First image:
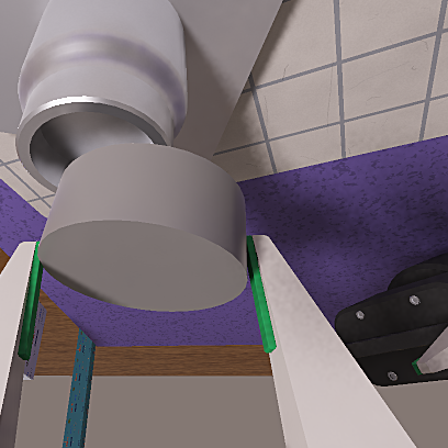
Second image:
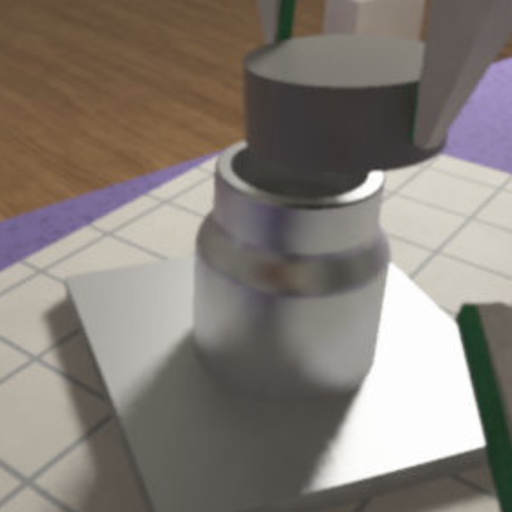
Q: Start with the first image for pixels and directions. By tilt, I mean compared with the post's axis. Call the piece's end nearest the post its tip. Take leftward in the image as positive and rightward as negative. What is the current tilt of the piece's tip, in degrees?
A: -5°
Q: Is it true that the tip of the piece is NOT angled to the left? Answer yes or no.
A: yes
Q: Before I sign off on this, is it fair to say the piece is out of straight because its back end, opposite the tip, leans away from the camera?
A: Yes
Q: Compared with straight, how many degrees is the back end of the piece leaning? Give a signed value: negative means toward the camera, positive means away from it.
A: +2°
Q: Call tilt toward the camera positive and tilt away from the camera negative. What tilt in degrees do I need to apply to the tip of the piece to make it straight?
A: -2°
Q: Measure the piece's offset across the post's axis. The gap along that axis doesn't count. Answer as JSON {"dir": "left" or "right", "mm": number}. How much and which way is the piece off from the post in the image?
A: {"dir": "right", "mm": 19.6}
